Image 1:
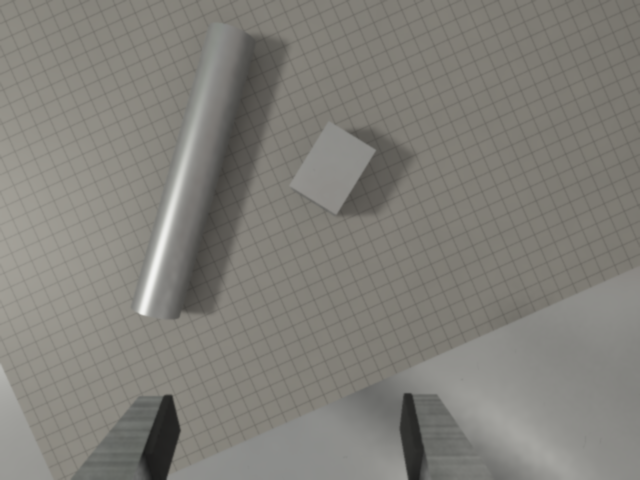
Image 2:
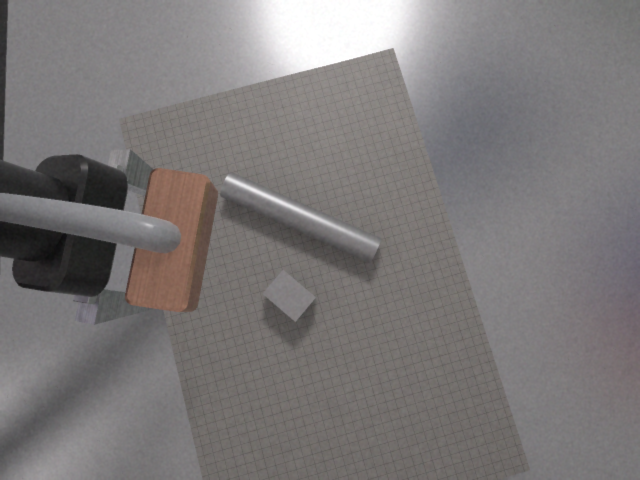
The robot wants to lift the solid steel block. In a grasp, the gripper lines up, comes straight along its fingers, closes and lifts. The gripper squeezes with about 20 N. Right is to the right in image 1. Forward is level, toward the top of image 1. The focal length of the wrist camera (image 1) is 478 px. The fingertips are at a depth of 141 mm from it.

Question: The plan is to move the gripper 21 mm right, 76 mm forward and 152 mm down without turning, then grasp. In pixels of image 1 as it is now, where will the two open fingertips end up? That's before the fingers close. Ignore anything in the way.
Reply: (286, 195) and (394, 194)

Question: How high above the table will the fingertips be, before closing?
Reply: 11 mm

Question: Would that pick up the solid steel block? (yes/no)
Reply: yes
